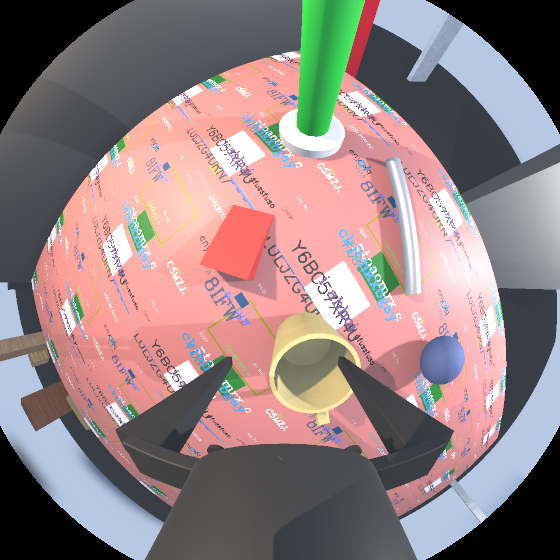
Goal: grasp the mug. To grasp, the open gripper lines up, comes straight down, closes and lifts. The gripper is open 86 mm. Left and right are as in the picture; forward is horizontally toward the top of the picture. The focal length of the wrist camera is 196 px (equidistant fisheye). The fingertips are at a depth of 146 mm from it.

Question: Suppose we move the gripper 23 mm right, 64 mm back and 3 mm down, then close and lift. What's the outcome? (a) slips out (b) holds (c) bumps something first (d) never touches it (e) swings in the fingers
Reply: b

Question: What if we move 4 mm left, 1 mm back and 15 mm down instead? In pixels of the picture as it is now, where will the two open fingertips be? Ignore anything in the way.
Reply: [232, 355] and [329, 355]

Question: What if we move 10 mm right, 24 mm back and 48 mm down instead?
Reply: [254, 364] and [334, 363]

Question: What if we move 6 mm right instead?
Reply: [239, 361] and [345, 360]

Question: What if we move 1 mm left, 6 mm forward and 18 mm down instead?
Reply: [236, 346] and [332, 346]
